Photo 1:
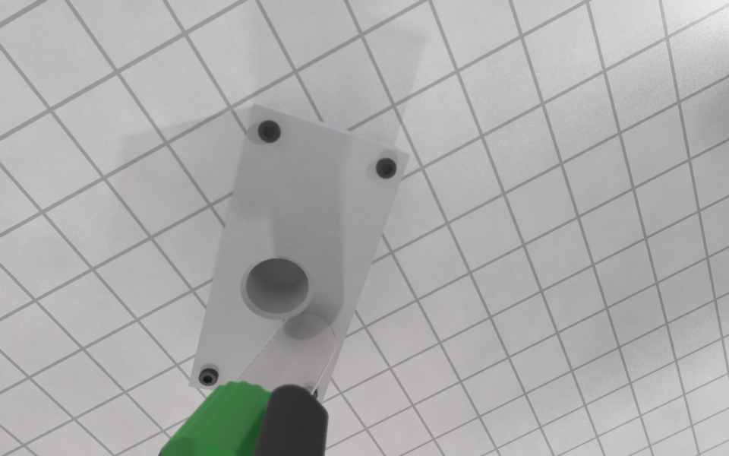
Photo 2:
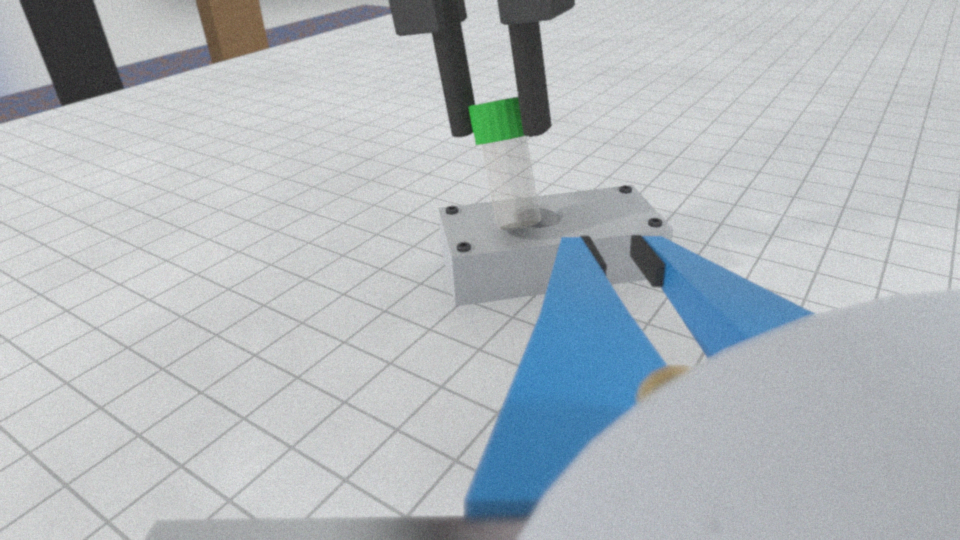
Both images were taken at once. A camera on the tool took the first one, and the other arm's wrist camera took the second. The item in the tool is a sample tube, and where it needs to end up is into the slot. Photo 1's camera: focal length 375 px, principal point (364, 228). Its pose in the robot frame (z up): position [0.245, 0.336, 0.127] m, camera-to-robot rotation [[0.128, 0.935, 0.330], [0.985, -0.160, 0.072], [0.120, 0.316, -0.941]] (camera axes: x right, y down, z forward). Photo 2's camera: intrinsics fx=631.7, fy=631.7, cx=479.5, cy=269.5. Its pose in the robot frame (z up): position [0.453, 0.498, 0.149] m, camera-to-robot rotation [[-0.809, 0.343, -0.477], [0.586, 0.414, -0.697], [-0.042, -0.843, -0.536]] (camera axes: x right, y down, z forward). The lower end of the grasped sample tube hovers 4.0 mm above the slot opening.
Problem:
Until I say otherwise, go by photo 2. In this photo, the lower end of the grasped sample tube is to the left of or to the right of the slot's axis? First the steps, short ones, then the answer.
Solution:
Tip at (519, 225), slot at (538, 215)
Gap along the axis ≈ 4.0 mm
Pushed straight in, it lands at (519, 233)
Its miss has a component of 18.9 px to the left
Scale that way ≈ 2.4 px/mm
Offset = 18.9 / 2.4 = 7.9 mm
Final answer: Left
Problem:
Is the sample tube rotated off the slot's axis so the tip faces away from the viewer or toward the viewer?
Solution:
Toward
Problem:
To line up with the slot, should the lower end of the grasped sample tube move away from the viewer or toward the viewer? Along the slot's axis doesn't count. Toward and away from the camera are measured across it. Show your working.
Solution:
Photo 2: tip at (519, 225), slot at (538, 215)
Photo 1: tip at (309, 337), slot at (277, 288)
Let g be the gap along the axis, d the offset away from photo 2's camera, and s the offset to the right in photo 2
s ≈ -7.9 mm
In photo 2 it looks -3.8 mm out along the axis: 0.89 g + 0.46 d + 0.01 s = -3.8
In photo 1 it looks 12.6 mm across the axis (right is positive): -0.95 d + 0.3 s = 12.6
Solving: g = 4.0 mm, d = -15.8 mm
Final answer: Away
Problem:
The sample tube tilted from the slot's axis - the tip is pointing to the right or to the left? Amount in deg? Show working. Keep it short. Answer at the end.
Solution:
Tip at (519, 225)
30 mm back along its center line: (505, 150)
If it were straight, that would be at (518, 155)
The difference has a component of 13.2 px to the left
At about 2.59 px/mm, that's 13.2 / 2.59 = 5.1 mm
Its rear end leans asin(5.1 / 30) = 10° that way, so its tip points to the right
Final answer: Right, 10°
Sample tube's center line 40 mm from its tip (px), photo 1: (237, 444)
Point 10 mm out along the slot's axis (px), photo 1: (273, 305)
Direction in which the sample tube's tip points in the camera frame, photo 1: [0.24, -0.29, 0.93]
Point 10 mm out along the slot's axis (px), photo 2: (538, 194)
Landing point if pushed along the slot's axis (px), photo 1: (309, 329)
